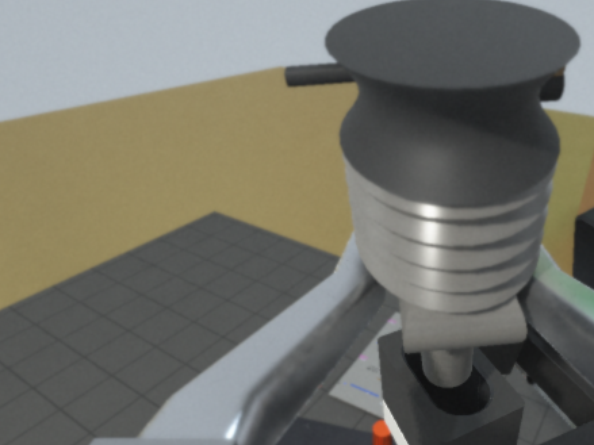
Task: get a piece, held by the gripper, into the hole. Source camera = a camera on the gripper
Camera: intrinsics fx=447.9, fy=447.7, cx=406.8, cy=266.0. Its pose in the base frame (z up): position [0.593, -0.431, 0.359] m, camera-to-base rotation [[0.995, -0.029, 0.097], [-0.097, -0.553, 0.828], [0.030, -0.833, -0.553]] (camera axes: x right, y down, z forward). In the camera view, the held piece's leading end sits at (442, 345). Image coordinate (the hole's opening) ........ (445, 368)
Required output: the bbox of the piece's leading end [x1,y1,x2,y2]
[418, 309, 469, 387]
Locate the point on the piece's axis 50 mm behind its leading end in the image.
(444, 203)
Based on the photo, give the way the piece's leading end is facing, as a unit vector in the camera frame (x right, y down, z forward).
[0.04, 0.76, 0.65]
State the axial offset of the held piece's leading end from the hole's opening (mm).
11 mm
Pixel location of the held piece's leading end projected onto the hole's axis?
(446, 343)
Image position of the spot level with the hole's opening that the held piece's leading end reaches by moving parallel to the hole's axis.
(442, 370)
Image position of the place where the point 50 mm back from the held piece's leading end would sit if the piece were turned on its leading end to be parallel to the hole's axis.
(446, 191)
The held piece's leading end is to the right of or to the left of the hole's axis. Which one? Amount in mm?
Left, 1 mm
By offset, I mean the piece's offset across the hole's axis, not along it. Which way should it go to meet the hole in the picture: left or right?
Right
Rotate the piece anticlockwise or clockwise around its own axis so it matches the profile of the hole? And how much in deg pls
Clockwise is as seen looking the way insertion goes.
Anticlockwise, 22°
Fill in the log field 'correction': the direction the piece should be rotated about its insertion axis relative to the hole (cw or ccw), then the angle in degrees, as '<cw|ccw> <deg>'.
ccw 22
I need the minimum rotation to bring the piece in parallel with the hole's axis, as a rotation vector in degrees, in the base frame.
[-6, 2, 0]
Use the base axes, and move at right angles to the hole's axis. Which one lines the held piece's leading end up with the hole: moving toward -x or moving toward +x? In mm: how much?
+x, 1 mm
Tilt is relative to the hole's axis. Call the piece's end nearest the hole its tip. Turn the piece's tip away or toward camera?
toward
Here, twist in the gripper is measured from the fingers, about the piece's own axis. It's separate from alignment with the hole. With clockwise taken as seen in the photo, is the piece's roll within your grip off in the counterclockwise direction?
Yes
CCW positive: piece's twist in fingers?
+5°
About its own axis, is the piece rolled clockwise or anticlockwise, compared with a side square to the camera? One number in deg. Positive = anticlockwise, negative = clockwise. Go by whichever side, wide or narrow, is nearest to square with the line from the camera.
9
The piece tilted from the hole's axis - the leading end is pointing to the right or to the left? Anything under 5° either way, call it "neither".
neither
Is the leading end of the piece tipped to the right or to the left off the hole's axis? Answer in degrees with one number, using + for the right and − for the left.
1
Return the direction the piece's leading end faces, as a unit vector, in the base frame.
[0.09, 0.12, -0.99]
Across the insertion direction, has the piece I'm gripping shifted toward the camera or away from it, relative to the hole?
It has shifted toward the camera.
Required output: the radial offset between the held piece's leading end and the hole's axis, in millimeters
1 mm
